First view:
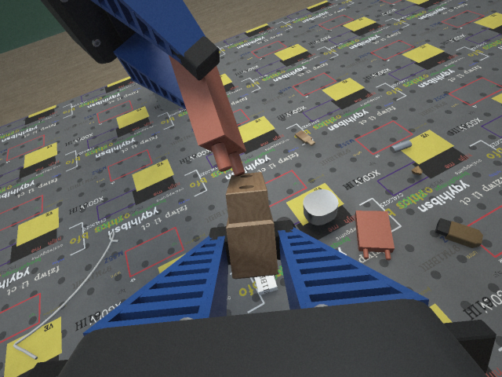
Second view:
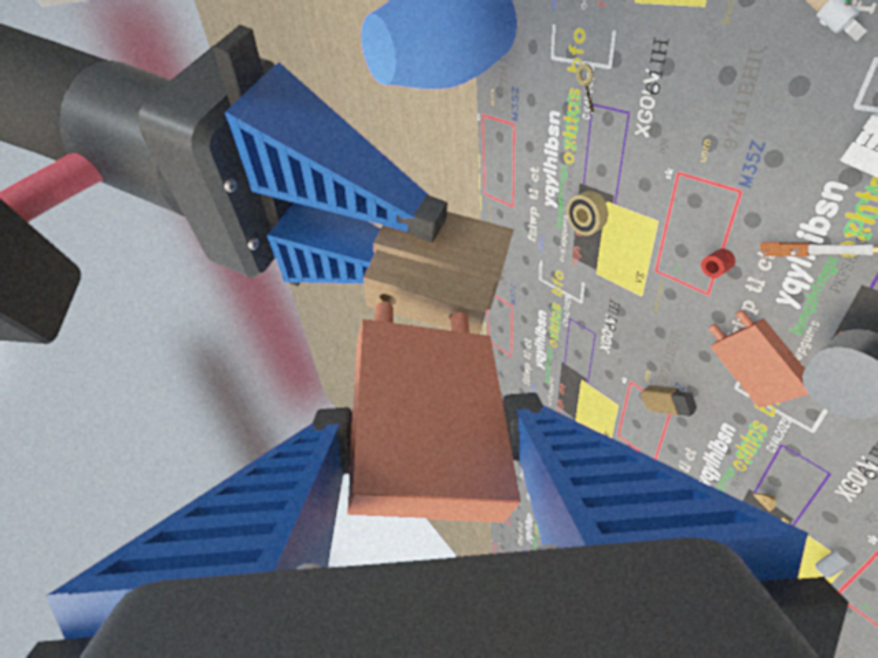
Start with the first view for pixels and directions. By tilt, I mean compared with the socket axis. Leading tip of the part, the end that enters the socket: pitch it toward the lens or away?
Away
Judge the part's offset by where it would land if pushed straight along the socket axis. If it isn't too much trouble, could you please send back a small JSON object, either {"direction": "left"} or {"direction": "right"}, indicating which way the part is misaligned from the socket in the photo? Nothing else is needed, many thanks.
{"direction": "left"}
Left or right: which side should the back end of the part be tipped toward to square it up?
Right
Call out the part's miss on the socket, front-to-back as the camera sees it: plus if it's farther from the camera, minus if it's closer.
+1.3 mm
